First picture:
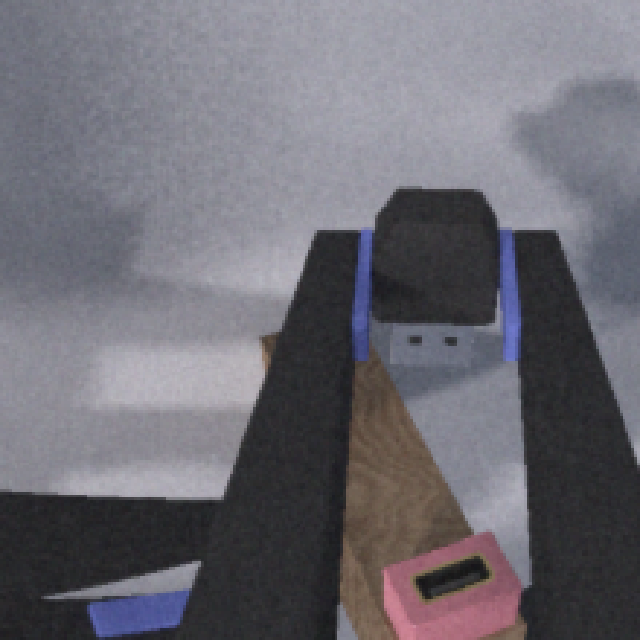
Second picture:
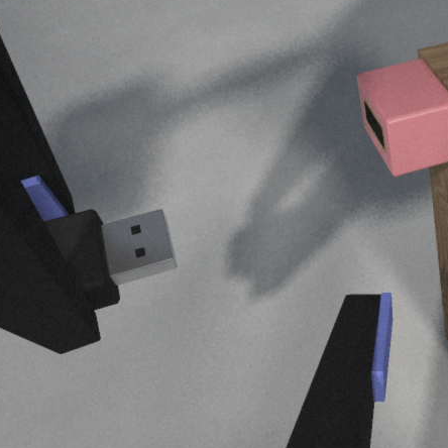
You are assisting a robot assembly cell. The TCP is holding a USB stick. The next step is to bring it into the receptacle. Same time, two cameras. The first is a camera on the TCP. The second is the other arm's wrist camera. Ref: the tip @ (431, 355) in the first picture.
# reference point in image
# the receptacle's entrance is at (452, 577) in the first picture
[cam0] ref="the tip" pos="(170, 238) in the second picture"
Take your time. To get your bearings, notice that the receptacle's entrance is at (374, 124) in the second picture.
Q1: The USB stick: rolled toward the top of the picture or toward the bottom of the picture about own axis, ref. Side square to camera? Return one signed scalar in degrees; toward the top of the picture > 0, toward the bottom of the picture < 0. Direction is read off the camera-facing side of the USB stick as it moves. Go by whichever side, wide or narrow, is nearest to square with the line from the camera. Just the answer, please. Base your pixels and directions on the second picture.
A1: 30

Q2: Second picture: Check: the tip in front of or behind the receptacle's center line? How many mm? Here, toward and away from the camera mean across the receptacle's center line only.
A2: 9.7 mm behind

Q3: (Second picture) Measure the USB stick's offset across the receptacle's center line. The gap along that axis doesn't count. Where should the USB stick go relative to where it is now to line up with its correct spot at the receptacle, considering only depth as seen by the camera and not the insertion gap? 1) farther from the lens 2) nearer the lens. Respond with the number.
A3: 2

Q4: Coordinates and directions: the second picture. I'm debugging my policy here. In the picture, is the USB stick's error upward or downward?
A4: Downward

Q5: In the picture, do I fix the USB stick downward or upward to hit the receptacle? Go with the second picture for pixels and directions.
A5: Fix it upward in the picture.

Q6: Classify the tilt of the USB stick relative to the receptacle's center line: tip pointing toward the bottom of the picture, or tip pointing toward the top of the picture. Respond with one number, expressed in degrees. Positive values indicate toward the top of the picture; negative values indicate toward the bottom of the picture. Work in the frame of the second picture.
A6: 0

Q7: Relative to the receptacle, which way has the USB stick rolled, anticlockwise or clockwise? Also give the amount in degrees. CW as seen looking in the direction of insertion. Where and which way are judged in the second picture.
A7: 24° clockwise
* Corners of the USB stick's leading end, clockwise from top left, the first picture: (392, 343), (470, 345), (471, 366), (391, 365)
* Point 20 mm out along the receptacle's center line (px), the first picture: (457, 519)
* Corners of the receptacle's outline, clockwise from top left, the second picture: (363, 99), (382, 129), (385, 150), (367, 120)
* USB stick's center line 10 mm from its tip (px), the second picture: (118, 252)
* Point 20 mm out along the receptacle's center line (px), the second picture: (277, 149)
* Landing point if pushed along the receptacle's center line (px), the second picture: (380, 179)
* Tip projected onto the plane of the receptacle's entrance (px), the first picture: (426, 511)

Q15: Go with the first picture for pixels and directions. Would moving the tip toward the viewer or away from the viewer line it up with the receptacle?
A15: Toward

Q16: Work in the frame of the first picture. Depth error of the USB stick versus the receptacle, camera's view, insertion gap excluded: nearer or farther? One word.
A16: farther
